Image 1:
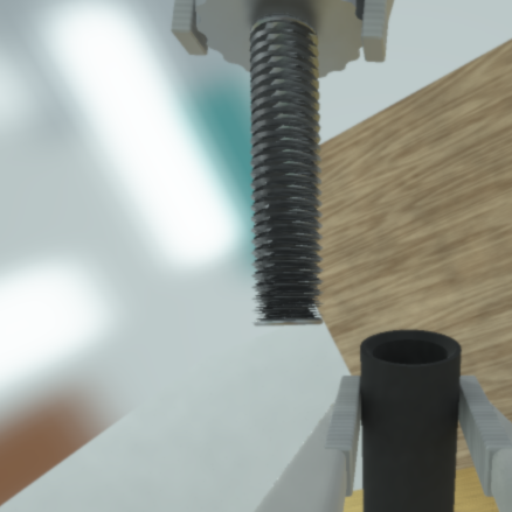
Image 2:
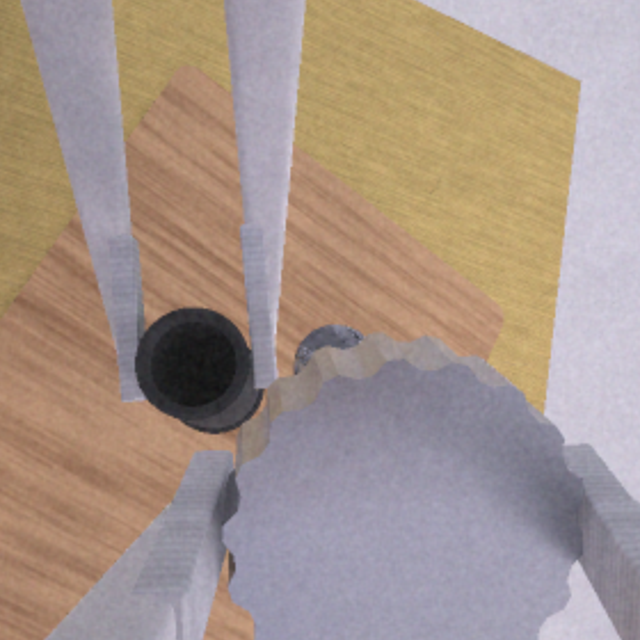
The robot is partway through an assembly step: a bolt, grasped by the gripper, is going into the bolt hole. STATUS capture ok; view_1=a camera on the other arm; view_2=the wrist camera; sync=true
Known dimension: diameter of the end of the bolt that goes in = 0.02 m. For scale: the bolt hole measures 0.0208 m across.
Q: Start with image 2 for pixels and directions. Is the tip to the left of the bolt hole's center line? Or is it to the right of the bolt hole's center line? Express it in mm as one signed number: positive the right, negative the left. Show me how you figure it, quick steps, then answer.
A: Tip at (333, 363), bolt hole at (192, 363)
Gap along the axis ≈ 4.8 mm
Pushed straight in, it lands at (333, 365)
Its miss has a component of 140.5 px to the right
Scale that way ≈ 4.13 px/mm
Offset = 140.5 / 4.13 = 34.0 mm
Answer: 34.0
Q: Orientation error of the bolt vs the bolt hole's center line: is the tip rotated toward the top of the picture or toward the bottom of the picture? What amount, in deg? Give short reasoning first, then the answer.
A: Tip at (333, 363)
50 mm back along its center line: (360, 424)
If it were straight, that would be at (345, 335)
The difference has a component of 87.6 px toward the bottom of the picture
At about 5.4 px/mm, that's 87.6 / 5.4 = 16.2 mm
Its tail end leans asin(16.2 / 50) = 19° that way, so its tip points toward the top of the picture
Answer: 19° up
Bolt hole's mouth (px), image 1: (410, 346)
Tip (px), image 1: (288, 325)
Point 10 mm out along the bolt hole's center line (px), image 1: (410, 311)
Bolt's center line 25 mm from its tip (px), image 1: (287, 236)
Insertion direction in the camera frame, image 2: [-0.08, 0.15, 0.99]
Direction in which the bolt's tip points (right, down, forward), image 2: [-0.13, -0.18, 0.98]
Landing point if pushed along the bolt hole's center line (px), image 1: (289, 341)
